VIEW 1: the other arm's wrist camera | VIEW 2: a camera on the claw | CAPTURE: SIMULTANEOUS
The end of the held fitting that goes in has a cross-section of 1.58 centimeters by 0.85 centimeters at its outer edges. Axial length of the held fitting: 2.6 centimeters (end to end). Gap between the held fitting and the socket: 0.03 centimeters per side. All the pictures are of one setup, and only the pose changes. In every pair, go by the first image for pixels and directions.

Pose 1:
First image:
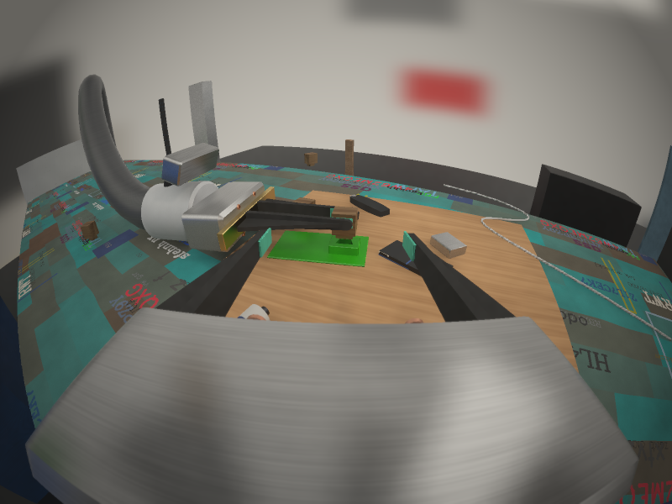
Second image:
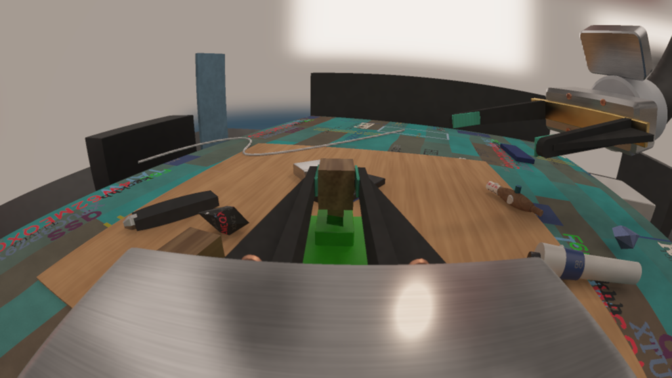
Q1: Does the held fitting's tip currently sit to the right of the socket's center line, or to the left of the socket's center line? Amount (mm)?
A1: 0 mm
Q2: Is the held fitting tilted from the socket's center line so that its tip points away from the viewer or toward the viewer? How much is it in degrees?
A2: 0 deg
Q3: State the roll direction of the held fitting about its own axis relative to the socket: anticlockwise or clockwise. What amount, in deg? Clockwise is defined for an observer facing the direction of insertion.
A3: 0 deg
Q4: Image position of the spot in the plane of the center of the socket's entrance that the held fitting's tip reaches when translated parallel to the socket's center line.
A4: (344, 241)
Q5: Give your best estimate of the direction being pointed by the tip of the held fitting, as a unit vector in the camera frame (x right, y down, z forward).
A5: [0.01, 0.85, 0.53]
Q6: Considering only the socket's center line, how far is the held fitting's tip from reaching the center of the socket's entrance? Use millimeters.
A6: 5 mm

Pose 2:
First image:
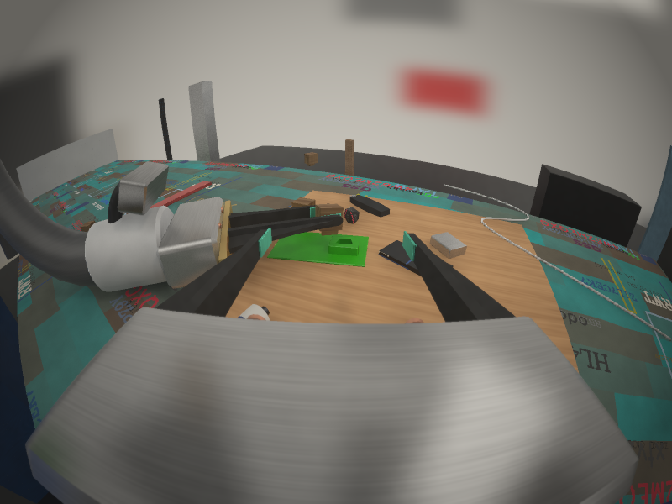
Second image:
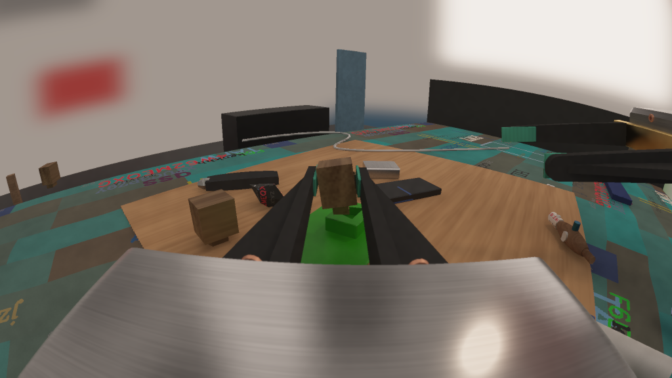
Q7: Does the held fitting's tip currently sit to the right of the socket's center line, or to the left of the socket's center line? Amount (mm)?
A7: 15 mm left
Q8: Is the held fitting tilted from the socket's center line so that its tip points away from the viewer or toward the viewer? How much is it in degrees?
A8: 11 deg toward
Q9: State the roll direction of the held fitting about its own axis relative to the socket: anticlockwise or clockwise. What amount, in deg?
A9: 28 deg anticlockwise
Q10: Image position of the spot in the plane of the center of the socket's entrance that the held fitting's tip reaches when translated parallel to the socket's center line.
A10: (328, 240)
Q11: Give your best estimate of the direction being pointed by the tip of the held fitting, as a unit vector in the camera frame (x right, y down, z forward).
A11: [-0.04, 0.93, 0.36]
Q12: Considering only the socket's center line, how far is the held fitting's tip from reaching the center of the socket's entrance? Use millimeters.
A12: 8 mm

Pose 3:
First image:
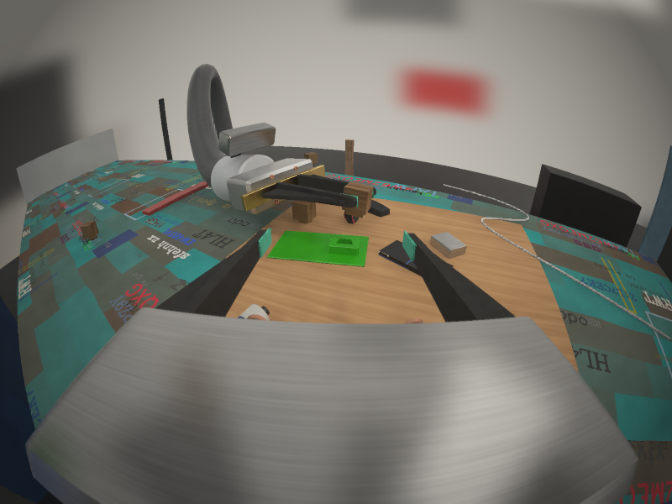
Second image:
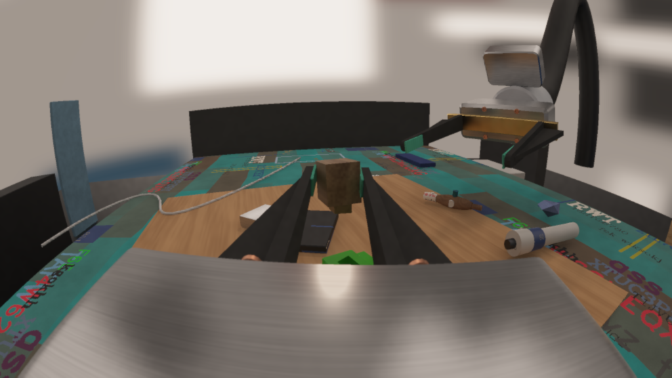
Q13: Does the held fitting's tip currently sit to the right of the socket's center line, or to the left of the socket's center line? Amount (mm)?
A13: 9 mm right
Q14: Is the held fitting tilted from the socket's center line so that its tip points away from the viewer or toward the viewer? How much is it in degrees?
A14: 1 deg away
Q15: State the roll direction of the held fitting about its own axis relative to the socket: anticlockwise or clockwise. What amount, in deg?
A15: 12 deg clockwise
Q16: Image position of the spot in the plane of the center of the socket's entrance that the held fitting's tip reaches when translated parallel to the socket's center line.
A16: (354, 242)
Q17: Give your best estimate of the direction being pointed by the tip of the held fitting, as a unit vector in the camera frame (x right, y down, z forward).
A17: [-0.08, 0.83, 0.55]
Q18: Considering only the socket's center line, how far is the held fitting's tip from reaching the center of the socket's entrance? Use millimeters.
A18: 28 mm
